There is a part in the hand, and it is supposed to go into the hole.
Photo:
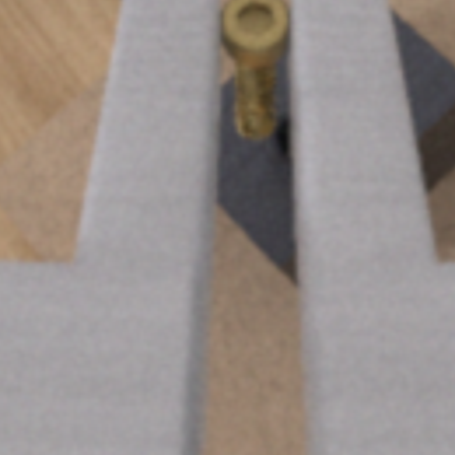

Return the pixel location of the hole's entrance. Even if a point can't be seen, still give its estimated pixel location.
[296, 134]
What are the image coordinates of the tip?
[255, 123]
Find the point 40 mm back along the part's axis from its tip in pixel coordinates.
[255, 27]
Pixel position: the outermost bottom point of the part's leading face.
[255, 140]
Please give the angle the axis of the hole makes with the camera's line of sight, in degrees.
20°
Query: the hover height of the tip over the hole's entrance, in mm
9.8 mm
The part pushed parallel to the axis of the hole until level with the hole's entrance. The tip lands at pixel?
[268, 140]
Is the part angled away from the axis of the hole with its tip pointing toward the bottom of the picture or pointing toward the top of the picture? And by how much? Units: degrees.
0°
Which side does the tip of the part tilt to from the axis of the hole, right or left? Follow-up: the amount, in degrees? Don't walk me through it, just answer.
left, 13°
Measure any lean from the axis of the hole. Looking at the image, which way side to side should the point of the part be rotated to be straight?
Right
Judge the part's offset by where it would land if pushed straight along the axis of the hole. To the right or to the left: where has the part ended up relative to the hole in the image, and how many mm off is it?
To the left, 4.7 mm
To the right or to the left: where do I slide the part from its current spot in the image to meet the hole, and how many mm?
To the right, 4.7 mm
